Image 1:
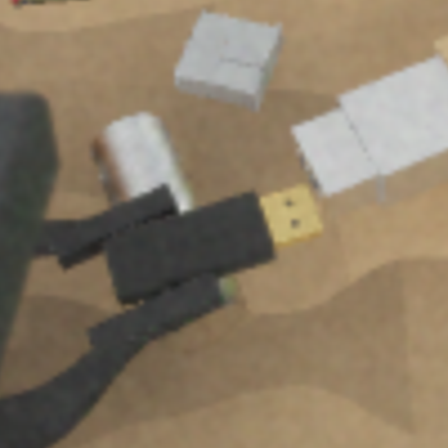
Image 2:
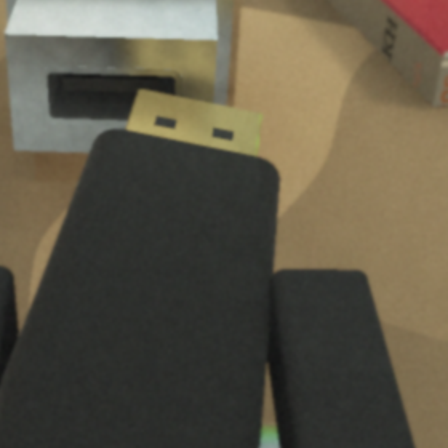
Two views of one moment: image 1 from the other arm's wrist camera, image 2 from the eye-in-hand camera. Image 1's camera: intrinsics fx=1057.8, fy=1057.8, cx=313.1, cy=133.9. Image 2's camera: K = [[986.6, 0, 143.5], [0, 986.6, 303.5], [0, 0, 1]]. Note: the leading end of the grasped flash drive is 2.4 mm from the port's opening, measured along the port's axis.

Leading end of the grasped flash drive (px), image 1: (315, 209)
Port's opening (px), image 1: (310, 174)
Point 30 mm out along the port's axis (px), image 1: (192, 224)
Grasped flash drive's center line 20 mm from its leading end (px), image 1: (233, 235)
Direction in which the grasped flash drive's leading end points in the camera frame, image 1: [0.95, -0.29, 0.14]
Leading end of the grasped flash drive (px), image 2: (196, 120)
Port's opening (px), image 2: (111, 97)
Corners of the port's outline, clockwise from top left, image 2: (46, 72), (175, 75), (174, 121), (49, 118)
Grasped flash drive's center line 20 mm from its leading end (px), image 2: (170, 237)
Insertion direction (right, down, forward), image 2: [0.04, -0.62, 0.78]
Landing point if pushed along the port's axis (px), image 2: (196, 108)
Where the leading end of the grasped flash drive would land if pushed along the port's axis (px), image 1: (325, 204)
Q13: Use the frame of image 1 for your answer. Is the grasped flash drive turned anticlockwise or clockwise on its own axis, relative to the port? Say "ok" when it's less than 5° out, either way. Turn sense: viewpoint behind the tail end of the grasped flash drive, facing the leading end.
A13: Clockwise
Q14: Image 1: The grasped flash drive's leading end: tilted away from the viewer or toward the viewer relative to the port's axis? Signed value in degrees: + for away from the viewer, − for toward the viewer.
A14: -2
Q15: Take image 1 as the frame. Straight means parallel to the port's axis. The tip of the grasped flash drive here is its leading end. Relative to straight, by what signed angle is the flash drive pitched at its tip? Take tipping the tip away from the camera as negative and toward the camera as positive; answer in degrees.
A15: +2°
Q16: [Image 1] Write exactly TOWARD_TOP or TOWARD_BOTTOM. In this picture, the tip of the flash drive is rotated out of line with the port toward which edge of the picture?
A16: TOWARD_BOTTOM
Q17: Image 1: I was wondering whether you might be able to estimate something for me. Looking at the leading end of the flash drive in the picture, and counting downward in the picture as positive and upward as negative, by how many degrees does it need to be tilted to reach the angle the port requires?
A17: -6°
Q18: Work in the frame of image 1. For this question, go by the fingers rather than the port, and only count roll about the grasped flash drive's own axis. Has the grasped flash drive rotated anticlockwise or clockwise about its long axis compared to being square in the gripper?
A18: Clockwise
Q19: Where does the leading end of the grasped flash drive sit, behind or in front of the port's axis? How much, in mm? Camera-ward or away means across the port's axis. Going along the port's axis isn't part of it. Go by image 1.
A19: 3 mm in front
